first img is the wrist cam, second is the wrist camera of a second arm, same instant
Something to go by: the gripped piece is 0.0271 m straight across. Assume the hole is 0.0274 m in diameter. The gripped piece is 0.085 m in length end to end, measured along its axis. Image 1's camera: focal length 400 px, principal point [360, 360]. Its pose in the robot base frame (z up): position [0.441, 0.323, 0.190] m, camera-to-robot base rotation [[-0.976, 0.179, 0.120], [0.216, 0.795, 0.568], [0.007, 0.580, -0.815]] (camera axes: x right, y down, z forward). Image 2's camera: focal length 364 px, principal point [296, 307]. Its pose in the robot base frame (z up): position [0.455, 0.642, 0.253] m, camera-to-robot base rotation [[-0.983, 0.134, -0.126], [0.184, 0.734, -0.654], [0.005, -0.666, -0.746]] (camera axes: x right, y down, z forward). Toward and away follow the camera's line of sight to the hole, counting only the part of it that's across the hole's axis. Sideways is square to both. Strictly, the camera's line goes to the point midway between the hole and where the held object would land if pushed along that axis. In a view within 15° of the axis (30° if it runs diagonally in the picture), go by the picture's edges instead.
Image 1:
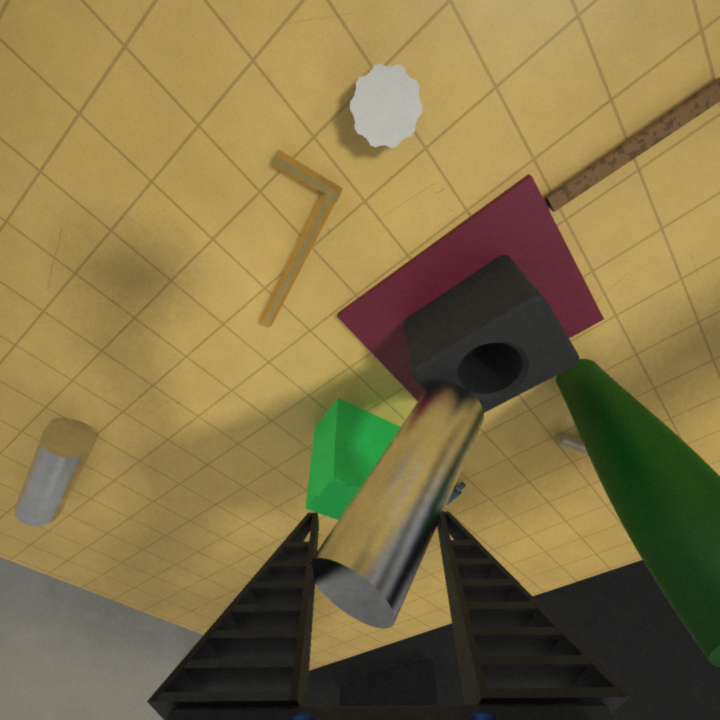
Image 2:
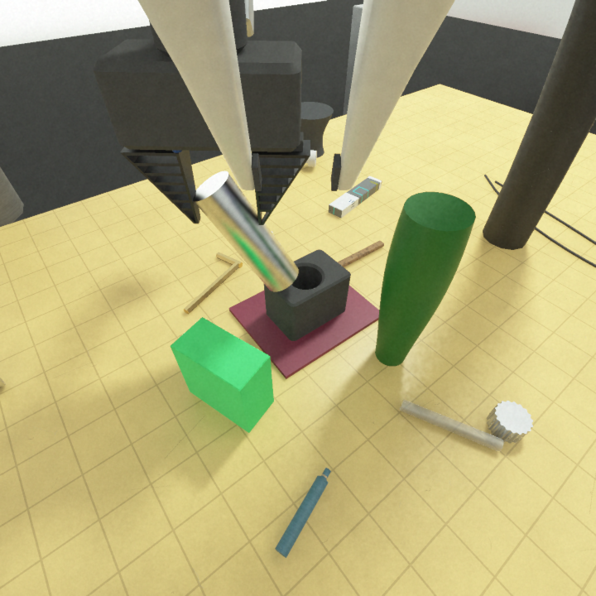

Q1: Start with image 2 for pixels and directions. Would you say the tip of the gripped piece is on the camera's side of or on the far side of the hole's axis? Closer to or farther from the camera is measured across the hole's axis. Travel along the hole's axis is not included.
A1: Camera's side
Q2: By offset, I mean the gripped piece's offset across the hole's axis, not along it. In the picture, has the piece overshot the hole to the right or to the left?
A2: It has overshot to the left.
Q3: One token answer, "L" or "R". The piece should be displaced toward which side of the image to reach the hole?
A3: R
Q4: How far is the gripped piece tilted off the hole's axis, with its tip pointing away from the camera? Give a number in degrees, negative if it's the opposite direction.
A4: -1
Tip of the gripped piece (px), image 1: [451, 409]
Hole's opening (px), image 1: [491, 372]
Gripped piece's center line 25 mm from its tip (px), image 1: [430, 448]
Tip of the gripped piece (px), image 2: [282, 277]
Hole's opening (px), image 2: [305, 275]
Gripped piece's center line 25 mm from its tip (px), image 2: [264, 254]
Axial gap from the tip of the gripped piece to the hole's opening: 9.3 mm
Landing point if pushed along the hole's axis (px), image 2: [283, 286]
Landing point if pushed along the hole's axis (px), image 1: [447, 395]
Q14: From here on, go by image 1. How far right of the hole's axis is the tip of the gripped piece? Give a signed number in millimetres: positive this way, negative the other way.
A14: -20.5
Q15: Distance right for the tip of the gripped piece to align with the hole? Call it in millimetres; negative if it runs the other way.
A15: 20.5
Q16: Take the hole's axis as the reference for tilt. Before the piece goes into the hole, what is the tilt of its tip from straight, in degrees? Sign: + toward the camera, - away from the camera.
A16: -13°
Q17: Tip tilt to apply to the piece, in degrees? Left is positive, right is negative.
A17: +27°
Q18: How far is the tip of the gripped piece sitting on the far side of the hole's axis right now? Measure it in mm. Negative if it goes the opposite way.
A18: 4.8
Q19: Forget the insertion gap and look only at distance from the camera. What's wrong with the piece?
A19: Too far from the camera.
